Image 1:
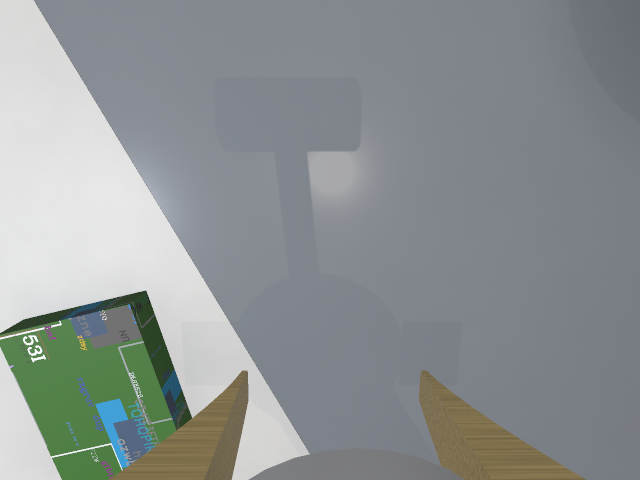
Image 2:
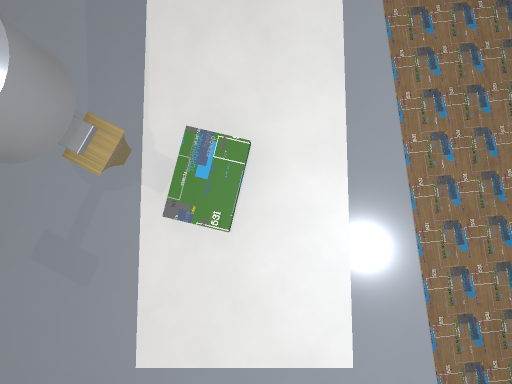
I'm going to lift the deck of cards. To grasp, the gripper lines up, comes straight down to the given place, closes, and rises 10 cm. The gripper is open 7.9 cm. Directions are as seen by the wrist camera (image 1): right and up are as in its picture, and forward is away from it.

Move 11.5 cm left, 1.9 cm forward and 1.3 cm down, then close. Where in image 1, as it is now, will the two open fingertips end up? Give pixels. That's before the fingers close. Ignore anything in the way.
[28, 395] and [185, 395]

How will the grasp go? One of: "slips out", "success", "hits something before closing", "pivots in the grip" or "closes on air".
success

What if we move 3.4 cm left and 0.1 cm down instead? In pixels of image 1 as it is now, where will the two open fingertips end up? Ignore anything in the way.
[175, 386] and [347, 386]

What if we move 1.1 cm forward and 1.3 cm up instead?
[252, 348] and [413, 348]
